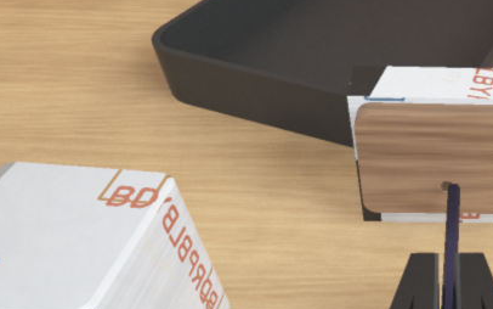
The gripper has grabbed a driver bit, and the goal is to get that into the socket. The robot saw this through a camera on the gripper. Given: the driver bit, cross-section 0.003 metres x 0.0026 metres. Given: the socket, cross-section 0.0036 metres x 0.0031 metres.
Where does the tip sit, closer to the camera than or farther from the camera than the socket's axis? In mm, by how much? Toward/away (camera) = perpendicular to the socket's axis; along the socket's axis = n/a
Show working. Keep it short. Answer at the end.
Tip at x=454, y=187, socket at x=447, y=186
Gap along the axis ≈ 1.6 mm
Pushed straight in, it lands at x=454, y=182
Its miss has a component of 3.8 px closer to the camera
Scale that way ≈ 3.14 px/mm
Offset = 3.8 / 3.14 = 1.2 mm
So: 1.2 mm closer
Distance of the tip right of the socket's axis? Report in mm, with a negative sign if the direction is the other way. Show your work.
Tip at x=454, y=187, socket at x=447, y=186
Gap along the axis ≈ 1.6 mm
Pushed straight in, it lands at x=454, y=182
Its miss has a component of 7.1 px right
Scale that way ≈ 4.16 px/mm
Offset = 7.1 / 4.16 = 1.7 mm
So: 1.7
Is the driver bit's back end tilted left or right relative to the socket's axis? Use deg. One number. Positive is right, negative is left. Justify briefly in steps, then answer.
Tip at x=454, y=187
30 mm back along its center line: x=449, y=287
If it were straight, that would be at x=456, y=287
The difference has a component of 6.5 px left
At about 4.98 px/mm, that's 6.5 / 4.98 = 1.3 mm
Its back end leans asin(1.3 / 30) = 2° that way, so its tip points right
So: -2
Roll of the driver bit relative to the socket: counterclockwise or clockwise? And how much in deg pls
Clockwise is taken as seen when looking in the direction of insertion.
Can't tell exactly from this view: probably between 20° clockwise and 10° counterclockwise. I'd look again from closer, or from another side.
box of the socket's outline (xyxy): [440, 182, 453, 191]
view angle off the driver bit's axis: 42°
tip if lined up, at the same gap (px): x=447, y=191
